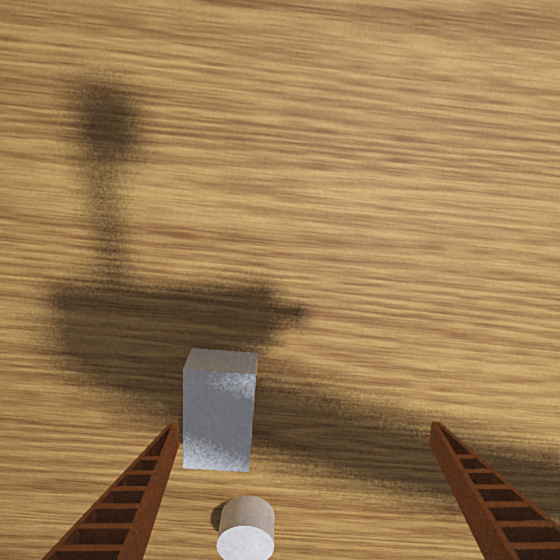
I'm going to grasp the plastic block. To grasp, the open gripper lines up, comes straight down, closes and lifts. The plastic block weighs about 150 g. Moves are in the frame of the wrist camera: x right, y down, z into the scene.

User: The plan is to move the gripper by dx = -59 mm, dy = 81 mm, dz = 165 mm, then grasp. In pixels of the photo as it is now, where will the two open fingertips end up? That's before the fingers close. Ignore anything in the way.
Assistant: (162, 448) and (286, 448)

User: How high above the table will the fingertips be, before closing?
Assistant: 16 mm

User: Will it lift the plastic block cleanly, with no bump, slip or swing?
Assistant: Yes.

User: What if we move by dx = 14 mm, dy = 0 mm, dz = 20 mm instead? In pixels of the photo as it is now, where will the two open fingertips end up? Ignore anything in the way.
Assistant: (219, 416) and (443, 415)

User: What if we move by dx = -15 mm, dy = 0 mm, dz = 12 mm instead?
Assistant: (151, 423) and (386, 422)
